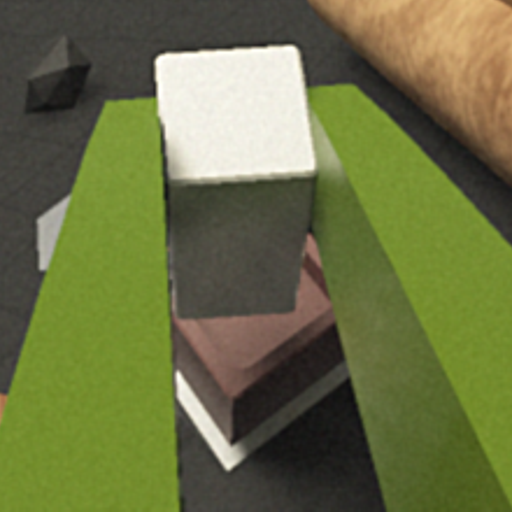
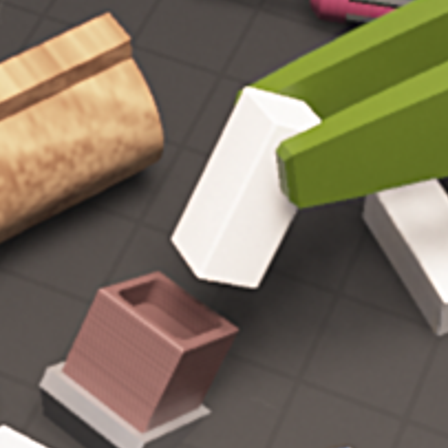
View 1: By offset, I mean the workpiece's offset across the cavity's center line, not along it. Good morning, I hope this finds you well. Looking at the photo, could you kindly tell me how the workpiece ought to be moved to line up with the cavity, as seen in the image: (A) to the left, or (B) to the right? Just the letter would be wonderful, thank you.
B

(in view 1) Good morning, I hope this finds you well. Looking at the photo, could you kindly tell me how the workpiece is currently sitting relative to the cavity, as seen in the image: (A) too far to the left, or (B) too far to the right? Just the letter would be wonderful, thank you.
A

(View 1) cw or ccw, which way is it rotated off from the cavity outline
cw

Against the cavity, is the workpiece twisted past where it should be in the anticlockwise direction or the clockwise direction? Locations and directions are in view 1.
clockwise

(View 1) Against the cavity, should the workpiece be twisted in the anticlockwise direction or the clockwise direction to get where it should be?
anticlockwise

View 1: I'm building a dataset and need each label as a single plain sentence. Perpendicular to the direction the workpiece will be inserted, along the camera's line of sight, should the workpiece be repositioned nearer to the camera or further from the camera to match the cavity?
It should be repositioned further from the camera.

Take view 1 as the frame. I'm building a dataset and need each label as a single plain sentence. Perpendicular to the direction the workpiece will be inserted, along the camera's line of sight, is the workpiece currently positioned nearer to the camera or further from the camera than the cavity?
It is positioned nearer to the camera.
